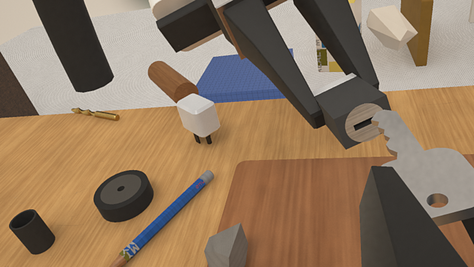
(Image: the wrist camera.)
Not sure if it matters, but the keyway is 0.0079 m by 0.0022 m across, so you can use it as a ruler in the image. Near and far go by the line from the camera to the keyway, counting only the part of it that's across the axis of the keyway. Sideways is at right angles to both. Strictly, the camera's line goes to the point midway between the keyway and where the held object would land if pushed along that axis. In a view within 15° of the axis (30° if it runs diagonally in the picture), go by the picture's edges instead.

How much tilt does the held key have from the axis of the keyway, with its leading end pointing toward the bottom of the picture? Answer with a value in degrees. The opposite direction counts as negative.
-11
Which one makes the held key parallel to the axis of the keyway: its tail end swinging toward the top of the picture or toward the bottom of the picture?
Up
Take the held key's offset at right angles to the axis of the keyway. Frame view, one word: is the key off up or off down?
up
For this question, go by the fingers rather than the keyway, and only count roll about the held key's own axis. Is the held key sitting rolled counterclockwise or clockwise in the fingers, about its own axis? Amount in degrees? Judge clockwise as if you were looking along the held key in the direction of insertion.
27° counterclockwise
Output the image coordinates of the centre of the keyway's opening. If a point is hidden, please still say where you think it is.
[365, 123]
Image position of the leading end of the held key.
[380, 113]
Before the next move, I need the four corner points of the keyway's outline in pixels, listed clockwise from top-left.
[353, 125], [376, 115], [377, 120], [355, 130]
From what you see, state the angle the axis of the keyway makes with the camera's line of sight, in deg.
32
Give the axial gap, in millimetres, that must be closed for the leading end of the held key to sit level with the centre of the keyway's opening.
6.8 mm
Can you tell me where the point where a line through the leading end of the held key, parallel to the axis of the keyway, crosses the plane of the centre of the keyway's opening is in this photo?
[371, 106]
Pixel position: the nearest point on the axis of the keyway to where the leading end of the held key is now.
[374, 131]
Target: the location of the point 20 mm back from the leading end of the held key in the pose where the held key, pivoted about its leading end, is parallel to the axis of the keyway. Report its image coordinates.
[416, 140]
